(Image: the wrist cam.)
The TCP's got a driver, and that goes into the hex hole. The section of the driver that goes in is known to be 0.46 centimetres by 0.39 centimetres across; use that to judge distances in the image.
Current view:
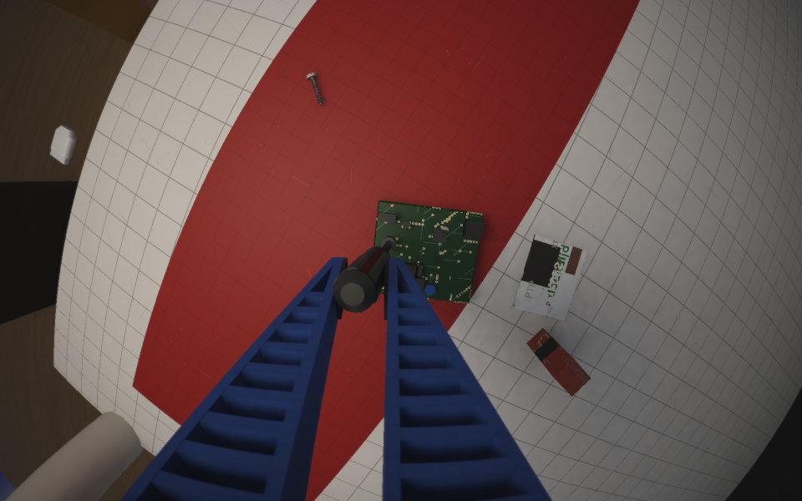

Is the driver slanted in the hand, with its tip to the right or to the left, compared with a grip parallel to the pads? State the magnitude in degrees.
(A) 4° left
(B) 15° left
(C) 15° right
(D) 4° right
D
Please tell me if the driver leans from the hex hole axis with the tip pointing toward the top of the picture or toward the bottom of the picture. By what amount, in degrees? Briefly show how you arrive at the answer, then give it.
Tip at (387, 245)
50 mm back along its center line: (378, 259)
If it were straight, that would be at (382, 260)
The difference has a component of 0.5 px toward the top of the picture
At about 2.15 px/mm, that's 0.5 / 2.15 = 0.2 mm
Its back end leans asin(0.2 / 50) = 0° that way
=> 0°
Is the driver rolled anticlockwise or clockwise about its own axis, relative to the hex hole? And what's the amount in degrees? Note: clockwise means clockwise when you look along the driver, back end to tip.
Hard to tell from this view: somewhere between 13° clockwise and 19° anticlockwise. I'd look again from closer, or from another side.
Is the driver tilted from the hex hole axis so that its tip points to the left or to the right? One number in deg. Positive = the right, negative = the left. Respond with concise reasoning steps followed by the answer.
Tip at (387, 245)
50 mm back along its center line: (378, 259)
If it were straight, that would be at (382, 260)
The difference has a component of 4.1 px to the left
At about 2.17 px/mm, that's 4.1 / 2.17 = 1.9 mm
Its back end leans asin(1.9 / 50) = 2° that way, so its tip points to the right
=> 2
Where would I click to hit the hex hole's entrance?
(388, 244)
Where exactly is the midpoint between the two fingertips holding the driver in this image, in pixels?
(366, 270)
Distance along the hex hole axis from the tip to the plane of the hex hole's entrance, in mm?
Can't tell exactly from nearly end-on: roughly 0 to 13 mm. A look from the side would help.
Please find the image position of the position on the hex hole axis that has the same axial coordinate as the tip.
(388, 245)
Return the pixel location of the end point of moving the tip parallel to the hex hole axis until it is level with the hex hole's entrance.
(388, 245)
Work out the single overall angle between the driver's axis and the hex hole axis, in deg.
2°
